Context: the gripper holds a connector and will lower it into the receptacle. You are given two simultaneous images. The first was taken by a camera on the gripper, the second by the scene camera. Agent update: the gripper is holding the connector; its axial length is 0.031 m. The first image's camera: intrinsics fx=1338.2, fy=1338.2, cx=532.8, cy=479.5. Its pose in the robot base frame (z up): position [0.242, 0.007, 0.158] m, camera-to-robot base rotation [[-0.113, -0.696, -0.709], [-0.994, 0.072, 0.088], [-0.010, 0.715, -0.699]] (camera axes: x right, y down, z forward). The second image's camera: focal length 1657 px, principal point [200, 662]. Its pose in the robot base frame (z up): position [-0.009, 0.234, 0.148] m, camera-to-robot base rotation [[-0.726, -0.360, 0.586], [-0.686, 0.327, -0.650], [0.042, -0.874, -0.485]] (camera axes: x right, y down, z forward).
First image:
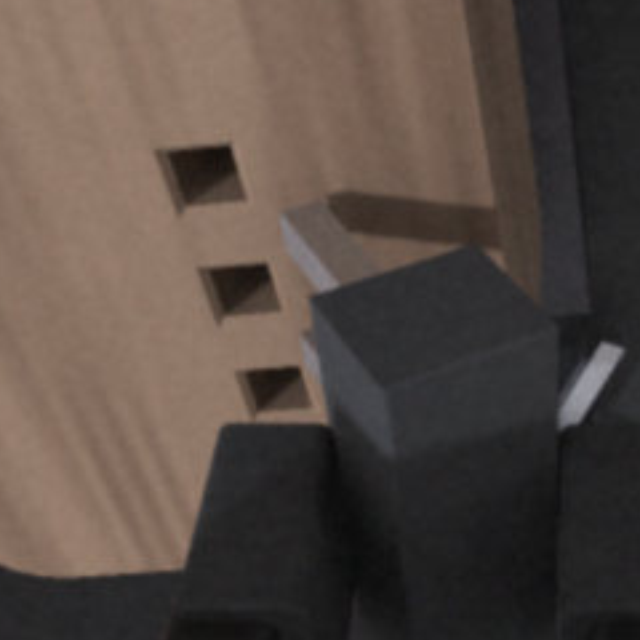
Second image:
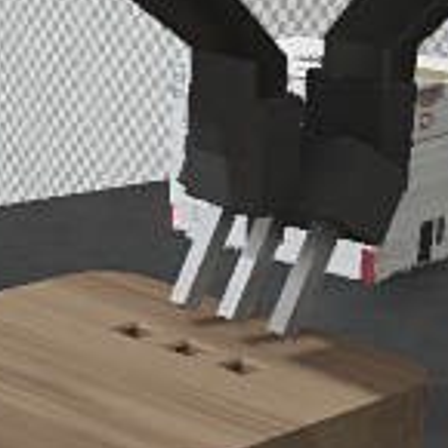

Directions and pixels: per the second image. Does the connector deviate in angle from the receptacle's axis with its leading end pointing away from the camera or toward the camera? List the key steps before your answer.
If it were straight, the connector would be seen about 73° from end-on
It's seen about 96° from end-on
Its back end leans 96 - 73 = 23° away from the camera, so its leading end points toward the camera
Answer: Toward

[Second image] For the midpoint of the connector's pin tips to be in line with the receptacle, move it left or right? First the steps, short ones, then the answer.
Leading end at [230, 320], receptacle at [188, 347]
Gap along the axis ≈ 3.9 mm
Pushed straight in, it lands at [229, 343]
Its miss has a component of 40.9 px right
Scale that way ≈ 6.06 px/mm
Offset = 40.9 / 6.06 = 6.7 mm
Answer: Left

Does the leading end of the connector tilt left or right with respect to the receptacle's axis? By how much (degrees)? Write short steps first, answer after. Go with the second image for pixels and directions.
Leading end at [230, 320]
30 mm back along its center line: [302, 149]
If it were straight, that would be at [240, 134]
The difference has a component of 64.4 px right
At about 6.27 px/mm, that's 64.4 / 6.27 = 10.3 mm
Its back end leans asin(10.3 / 30) = 20° that way, so its leading end points left
Answer: Left, 20°

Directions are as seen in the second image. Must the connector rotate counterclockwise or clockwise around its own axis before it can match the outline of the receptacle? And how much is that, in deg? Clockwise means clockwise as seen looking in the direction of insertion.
Counterclockwise, 6°

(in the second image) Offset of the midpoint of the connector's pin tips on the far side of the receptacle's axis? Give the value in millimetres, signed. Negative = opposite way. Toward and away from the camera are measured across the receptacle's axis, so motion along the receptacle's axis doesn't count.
3.1

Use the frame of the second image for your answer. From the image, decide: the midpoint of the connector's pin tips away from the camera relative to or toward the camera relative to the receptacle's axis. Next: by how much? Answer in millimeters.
Away, 3.1 mm
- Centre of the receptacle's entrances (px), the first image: [244, 295]
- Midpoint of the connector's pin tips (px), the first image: [321, 342]
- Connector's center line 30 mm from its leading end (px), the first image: [479, 549]
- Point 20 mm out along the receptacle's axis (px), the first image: [204, 451]
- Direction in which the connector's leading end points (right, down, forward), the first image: [-0.49, -0.58, 0.65]
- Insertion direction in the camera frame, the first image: [0.01, -0.71, 0.70]
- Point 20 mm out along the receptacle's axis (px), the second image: [193, 225]
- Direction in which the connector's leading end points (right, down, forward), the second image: [-0.39, 0.92, 0.09]
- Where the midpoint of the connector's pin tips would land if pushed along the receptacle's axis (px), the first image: [326, 314]
